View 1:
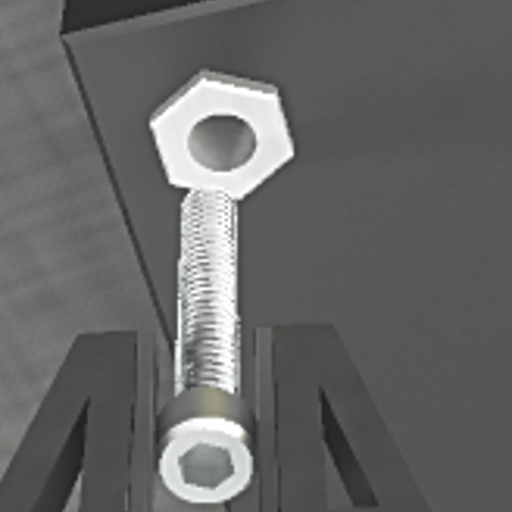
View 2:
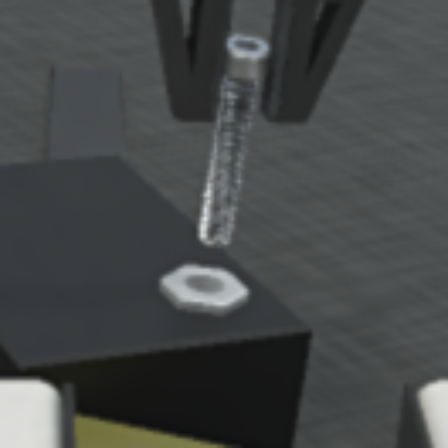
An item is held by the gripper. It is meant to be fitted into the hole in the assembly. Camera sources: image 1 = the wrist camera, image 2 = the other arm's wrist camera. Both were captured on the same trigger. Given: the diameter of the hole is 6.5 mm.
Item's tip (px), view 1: [209, 206]
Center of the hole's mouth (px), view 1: [222, 142]
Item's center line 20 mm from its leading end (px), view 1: [207, 354]
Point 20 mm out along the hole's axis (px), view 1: [222, 288]
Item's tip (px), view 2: [214, 239]
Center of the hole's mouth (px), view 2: [205, 283]
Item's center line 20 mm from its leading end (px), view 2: [233, 122]
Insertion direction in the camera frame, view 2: [-0.09, 0.91, 0.40]
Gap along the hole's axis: 7 mm
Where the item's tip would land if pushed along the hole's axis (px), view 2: [209, 277]
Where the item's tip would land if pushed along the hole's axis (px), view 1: [209, 161]

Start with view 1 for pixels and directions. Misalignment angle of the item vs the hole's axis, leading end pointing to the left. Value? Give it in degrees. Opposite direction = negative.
0

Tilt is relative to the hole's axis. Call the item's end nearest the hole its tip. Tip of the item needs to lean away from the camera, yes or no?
No

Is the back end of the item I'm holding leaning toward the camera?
Yes.

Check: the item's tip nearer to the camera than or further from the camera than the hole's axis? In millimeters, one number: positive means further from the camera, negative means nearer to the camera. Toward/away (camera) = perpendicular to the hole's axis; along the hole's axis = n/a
2

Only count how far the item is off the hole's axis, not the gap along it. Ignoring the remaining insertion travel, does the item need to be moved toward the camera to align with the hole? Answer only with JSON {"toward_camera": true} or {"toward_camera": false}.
{"toward_camera": true}

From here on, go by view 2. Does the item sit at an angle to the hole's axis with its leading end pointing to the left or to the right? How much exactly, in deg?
Left, 1 degree

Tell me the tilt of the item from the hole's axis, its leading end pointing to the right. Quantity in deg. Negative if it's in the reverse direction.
-1
